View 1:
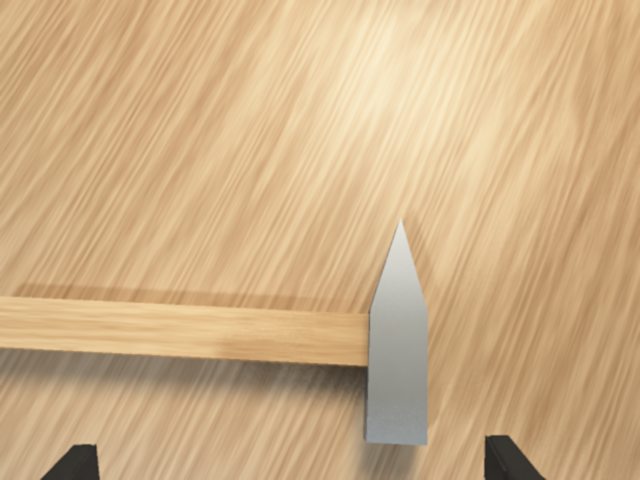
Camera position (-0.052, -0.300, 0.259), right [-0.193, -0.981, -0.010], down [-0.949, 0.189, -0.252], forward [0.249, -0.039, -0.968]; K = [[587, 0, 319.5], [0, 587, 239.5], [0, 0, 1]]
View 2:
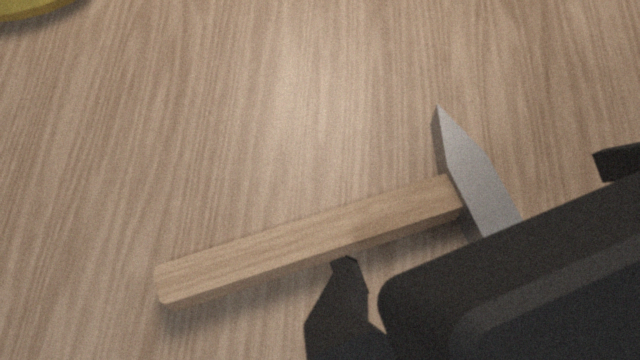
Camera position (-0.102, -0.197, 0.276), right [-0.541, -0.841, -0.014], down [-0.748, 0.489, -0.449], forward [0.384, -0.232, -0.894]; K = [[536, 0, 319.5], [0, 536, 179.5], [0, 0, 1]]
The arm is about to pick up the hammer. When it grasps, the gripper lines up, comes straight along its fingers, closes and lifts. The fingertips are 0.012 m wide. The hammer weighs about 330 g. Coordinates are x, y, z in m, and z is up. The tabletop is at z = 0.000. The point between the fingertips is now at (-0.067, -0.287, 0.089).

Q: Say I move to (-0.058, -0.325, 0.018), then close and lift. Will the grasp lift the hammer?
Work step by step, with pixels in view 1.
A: Open fingertips: (259, 398) and (525, 392)
Their height above the table: 0.018 m
Way in: clear.
The fingers overlap it by 0.008 m from their tips.
Width at the pads: 0.023 m
Once gripped, the pads press on it head-on.
Weight: about 330 g
Center of mass: (371, 348)
The pads can hold that.
Answer: Yes.

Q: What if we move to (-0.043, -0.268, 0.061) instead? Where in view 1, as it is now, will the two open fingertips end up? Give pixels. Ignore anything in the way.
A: (63, 390) and (384, 383)

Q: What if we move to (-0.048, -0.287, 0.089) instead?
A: (91, 392) and (465, 383)

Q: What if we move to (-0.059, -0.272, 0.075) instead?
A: (64, 439) and (416, 431)
